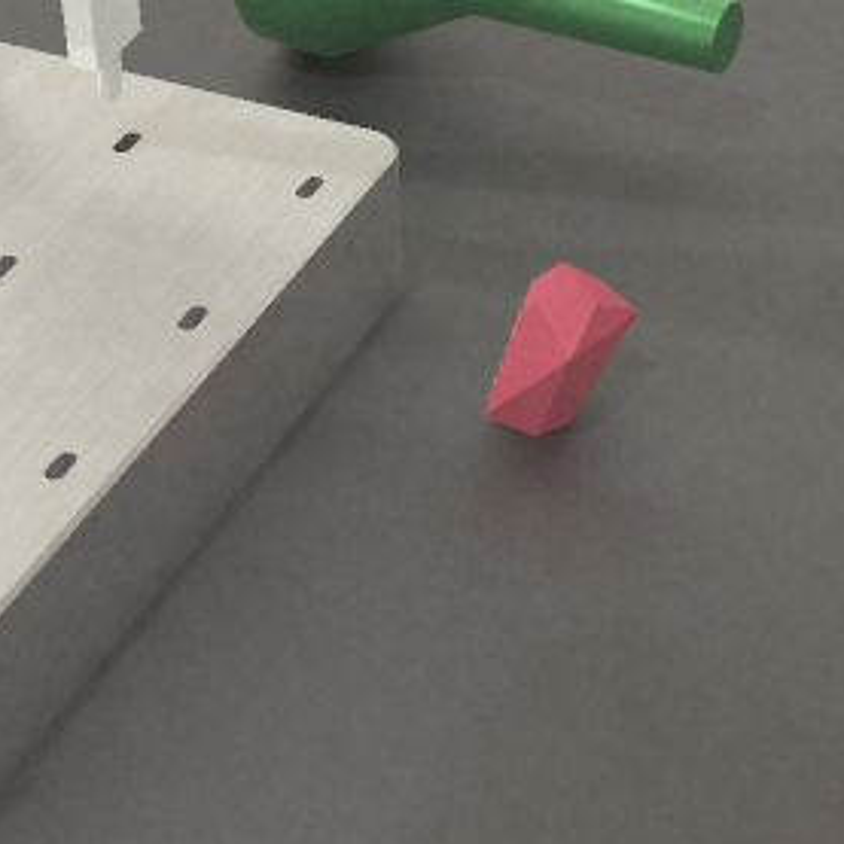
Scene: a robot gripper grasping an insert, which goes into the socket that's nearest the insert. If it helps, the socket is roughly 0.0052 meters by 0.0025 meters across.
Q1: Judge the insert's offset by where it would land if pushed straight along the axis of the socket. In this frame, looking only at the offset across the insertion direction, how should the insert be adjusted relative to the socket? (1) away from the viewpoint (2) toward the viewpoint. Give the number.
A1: 1
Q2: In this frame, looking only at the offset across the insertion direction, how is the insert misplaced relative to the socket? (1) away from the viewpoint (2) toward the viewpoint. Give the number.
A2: 2
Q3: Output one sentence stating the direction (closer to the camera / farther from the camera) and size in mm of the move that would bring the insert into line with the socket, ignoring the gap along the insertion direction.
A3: Move it 3.0 mm farther from the camera.
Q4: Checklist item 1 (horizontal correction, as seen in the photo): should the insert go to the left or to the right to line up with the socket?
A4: Right
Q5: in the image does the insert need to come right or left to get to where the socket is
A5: right
